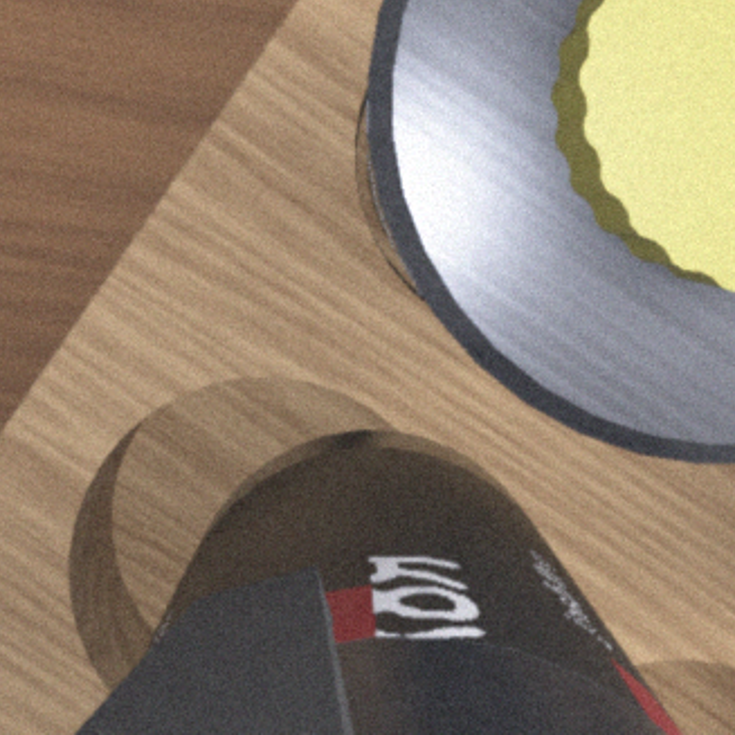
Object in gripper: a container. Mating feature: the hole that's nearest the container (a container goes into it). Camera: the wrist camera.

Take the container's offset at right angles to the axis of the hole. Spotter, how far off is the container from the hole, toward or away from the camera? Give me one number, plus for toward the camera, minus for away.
-4 mm
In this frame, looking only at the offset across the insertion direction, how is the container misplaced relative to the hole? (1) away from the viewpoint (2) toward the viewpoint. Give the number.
1
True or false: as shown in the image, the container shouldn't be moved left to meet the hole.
False
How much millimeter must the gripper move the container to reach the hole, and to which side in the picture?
17 mm to the left
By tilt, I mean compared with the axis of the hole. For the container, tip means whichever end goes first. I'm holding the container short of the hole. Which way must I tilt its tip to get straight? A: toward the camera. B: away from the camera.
A
